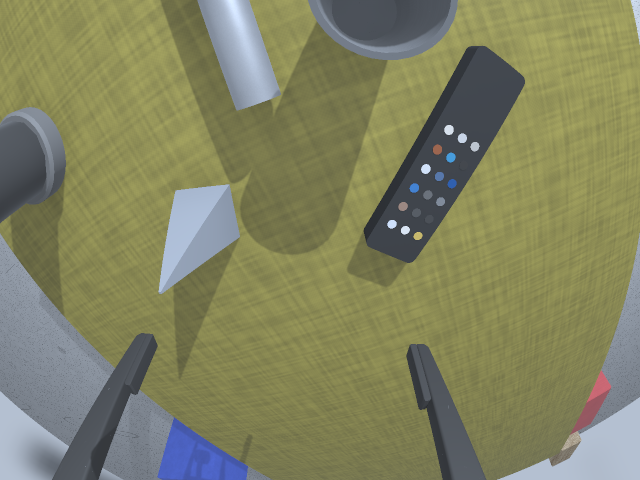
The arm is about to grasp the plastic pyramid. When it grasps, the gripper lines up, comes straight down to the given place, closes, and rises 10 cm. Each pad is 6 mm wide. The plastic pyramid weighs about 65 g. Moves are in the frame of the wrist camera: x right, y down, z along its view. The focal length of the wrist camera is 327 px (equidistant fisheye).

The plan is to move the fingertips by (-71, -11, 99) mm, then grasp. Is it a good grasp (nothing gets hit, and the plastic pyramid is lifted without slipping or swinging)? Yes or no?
Yes

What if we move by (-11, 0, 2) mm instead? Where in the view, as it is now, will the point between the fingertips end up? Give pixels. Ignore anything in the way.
(242, 346)

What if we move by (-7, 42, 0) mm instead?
(261, 460)

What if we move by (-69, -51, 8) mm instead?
(95, 187)

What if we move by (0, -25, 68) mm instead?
(294, 254)
